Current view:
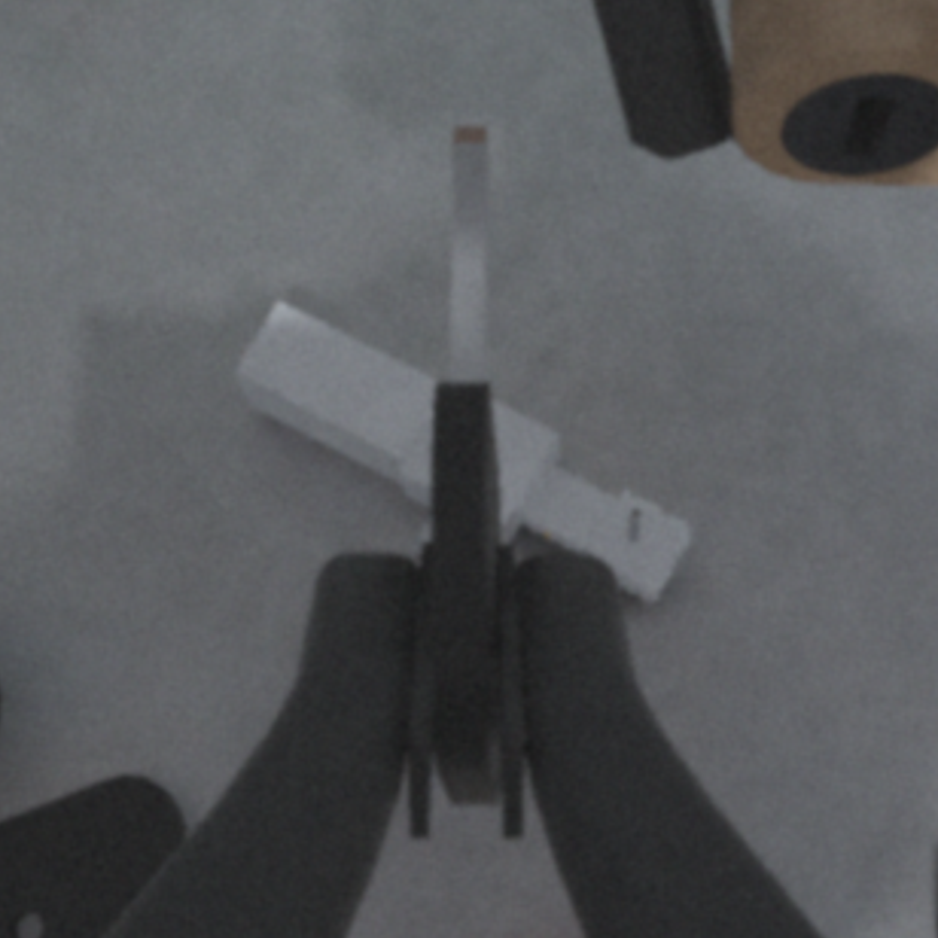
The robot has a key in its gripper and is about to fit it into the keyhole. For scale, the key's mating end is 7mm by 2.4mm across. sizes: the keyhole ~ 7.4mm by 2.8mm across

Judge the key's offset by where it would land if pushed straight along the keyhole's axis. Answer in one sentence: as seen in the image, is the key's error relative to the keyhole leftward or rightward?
Its error is leftward.

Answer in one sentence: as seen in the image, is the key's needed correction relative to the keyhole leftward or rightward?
Its needed correction is rightward.

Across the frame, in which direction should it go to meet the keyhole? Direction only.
right

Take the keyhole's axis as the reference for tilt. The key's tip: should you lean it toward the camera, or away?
away

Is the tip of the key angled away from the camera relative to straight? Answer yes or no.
no

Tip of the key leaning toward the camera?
Yes

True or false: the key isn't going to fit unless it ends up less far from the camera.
False

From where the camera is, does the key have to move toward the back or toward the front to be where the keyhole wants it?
back
